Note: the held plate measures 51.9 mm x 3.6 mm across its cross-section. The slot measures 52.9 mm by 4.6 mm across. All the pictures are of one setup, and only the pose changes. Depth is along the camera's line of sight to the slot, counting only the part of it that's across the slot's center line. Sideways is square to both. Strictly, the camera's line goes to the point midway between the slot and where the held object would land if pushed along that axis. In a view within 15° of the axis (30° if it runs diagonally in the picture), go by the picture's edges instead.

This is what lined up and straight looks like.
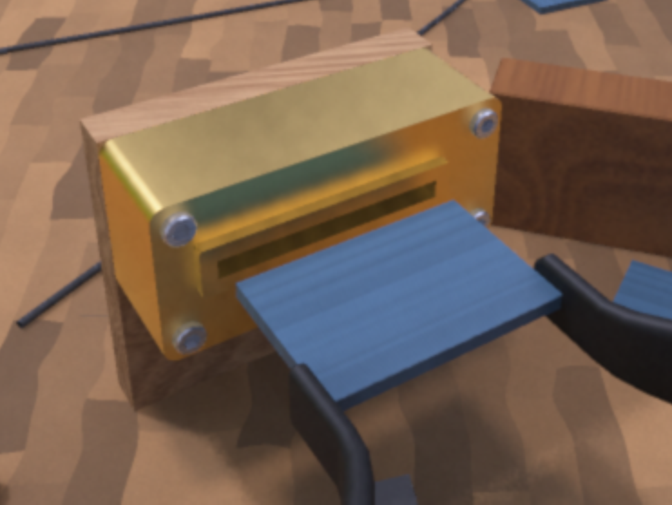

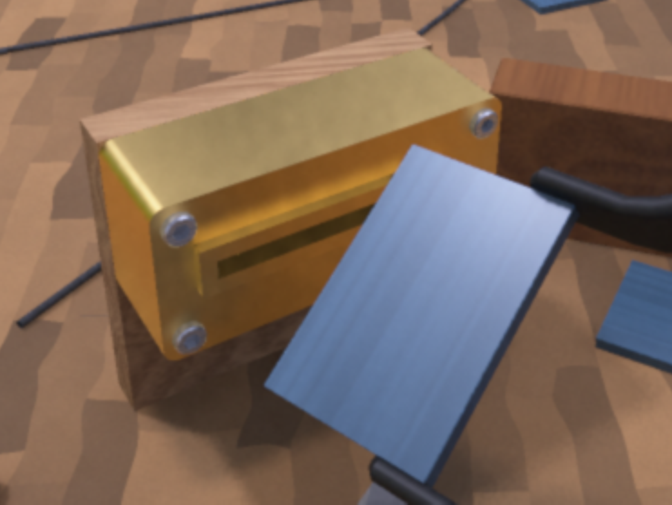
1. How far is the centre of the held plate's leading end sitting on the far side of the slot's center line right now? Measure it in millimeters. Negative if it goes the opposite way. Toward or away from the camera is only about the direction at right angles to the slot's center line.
-14.7
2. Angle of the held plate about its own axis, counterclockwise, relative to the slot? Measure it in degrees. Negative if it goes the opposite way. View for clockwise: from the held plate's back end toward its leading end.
34
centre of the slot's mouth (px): (333, 227)

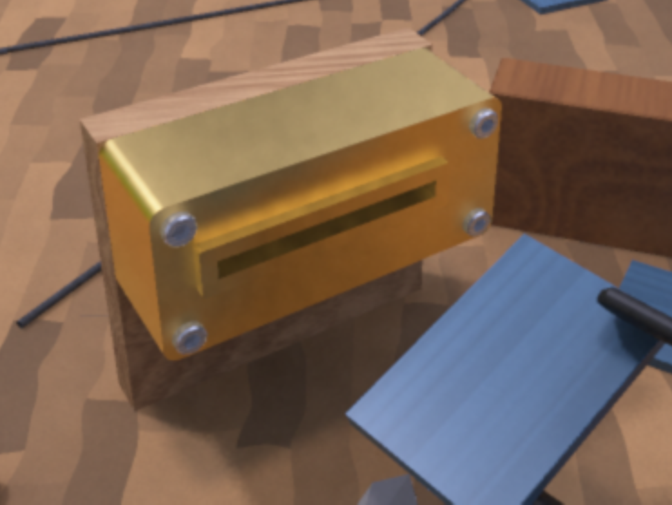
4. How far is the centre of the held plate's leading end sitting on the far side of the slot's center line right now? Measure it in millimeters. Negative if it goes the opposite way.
8.7
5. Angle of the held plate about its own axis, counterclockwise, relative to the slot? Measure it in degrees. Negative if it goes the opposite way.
17
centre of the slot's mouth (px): (333, 227)

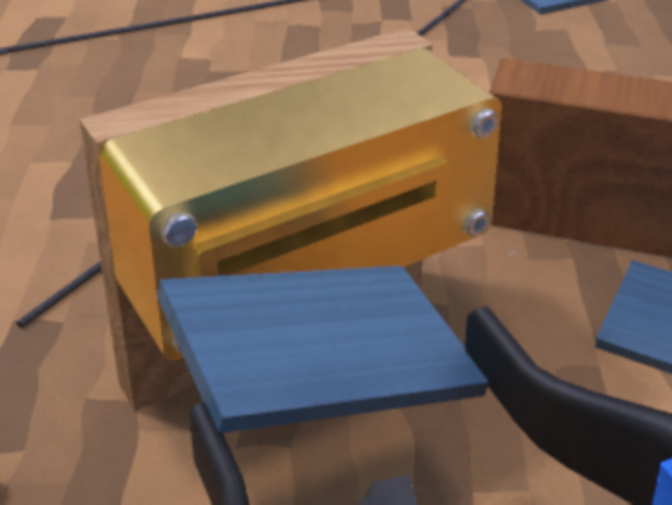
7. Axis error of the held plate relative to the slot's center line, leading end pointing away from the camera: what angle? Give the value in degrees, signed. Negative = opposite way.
3
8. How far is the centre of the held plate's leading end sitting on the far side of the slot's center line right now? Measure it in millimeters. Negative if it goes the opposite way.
-8.6
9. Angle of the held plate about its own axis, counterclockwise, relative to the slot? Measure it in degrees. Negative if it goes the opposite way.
-16
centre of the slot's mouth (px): (333, 227)

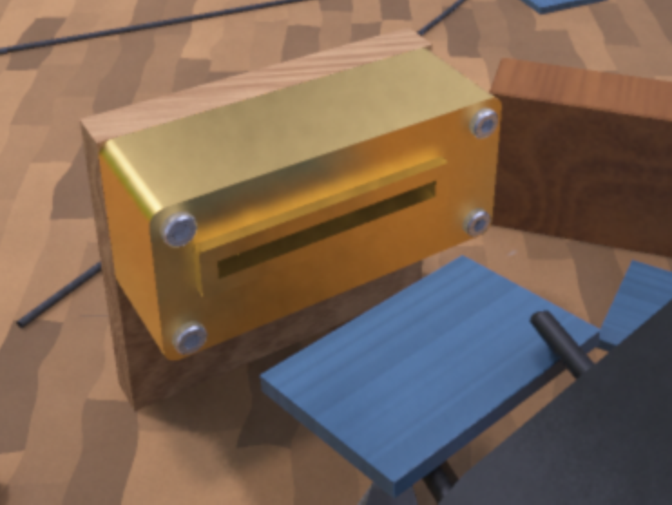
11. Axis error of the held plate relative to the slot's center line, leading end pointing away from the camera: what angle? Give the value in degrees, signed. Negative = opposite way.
1
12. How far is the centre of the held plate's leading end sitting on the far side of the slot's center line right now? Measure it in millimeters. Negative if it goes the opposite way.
1.5
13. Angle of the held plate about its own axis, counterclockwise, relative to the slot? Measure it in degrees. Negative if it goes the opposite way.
0
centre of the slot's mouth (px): (333, 227)

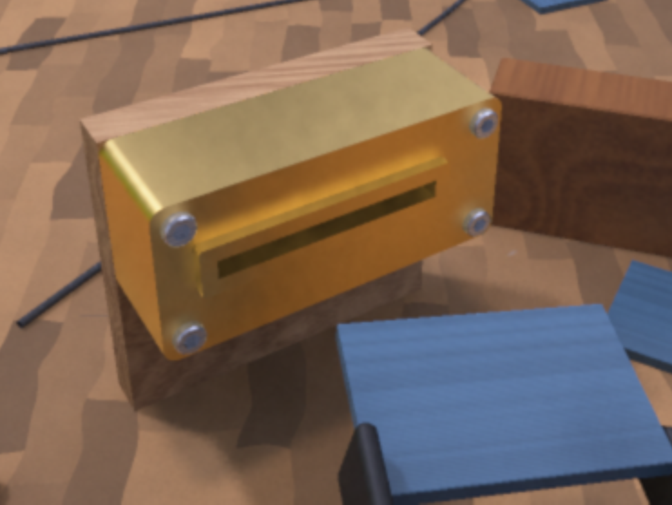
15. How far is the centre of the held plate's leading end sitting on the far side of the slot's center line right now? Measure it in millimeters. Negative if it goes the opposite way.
5.3
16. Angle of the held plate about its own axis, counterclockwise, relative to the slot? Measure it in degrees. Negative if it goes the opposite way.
-3
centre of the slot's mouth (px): (333, 227)

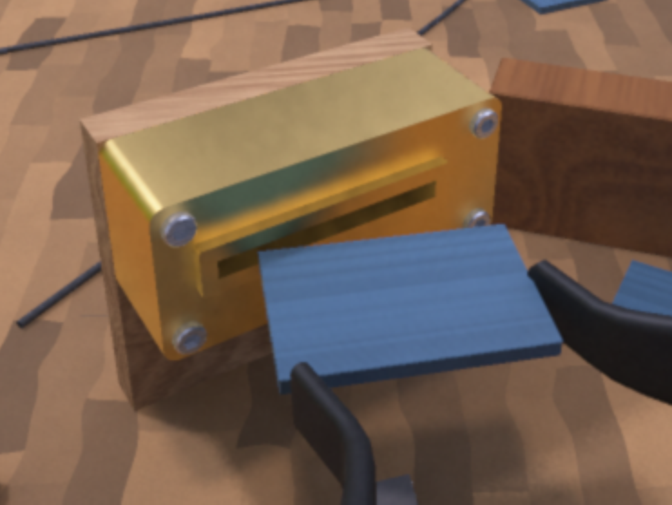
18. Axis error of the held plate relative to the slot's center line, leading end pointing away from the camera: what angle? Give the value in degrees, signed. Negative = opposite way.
12
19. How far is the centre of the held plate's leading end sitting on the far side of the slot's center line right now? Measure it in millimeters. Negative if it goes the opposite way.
4.5
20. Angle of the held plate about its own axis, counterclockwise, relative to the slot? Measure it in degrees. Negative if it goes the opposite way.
0
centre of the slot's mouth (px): (333, 227)

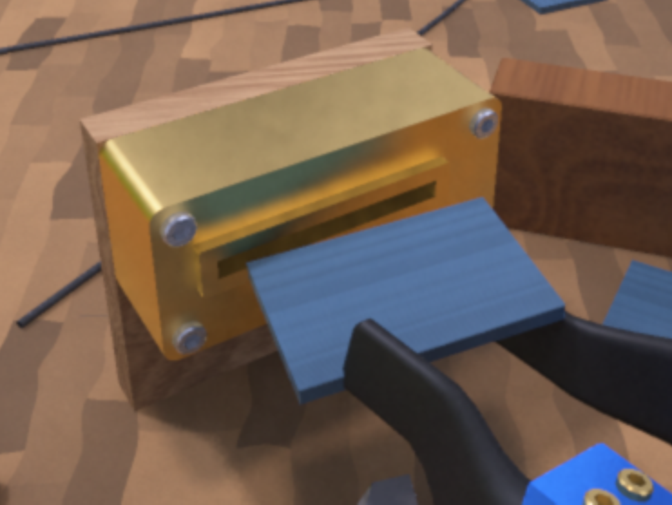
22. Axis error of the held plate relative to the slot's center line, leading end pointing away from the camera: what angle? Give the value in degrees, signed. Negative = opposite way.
6
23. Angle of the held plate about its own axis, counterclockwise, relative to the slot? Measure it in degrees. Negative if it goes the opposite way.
4
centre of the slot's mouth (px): (333, 227)
